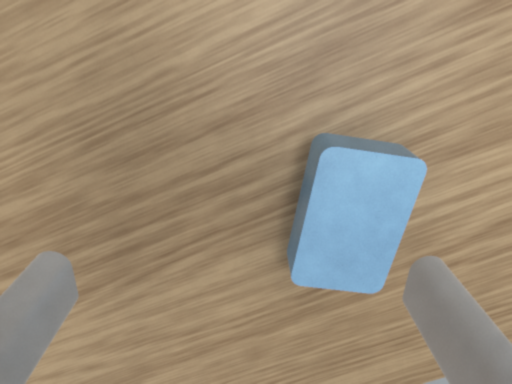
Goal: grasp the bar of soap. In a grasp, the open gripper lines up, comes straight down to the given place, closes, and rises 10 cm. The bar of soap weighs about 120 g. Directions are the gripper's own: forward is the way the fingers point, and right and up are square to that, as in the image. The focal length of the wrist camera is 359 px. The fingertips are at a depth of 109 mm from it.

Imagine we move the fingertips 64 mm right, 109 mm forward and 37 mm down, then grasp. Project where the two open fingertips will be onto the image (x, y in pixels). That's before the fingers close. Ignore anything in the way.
(268, 215) and (424, 218)

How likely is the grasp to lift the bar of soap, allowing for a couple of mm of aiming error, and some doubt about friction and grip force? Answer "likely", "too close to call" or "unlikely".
likely

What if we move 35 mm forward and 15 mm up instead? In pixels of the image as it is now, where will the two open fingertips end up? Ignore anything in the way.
(110, 185) and (375, 190)

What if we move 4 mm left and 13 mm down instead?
(73, 310) and (385, 312)

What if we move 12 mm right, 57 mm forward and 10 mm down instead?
(162, 214) and (377, 218)

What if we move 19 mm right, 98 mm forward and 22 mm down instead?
(190, 200) and (361, 203)

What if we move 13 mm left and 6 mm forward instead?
(44, 264) and (357, 267)

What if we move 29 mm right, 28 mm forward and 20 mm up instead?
(185, 180) and (463, 186)
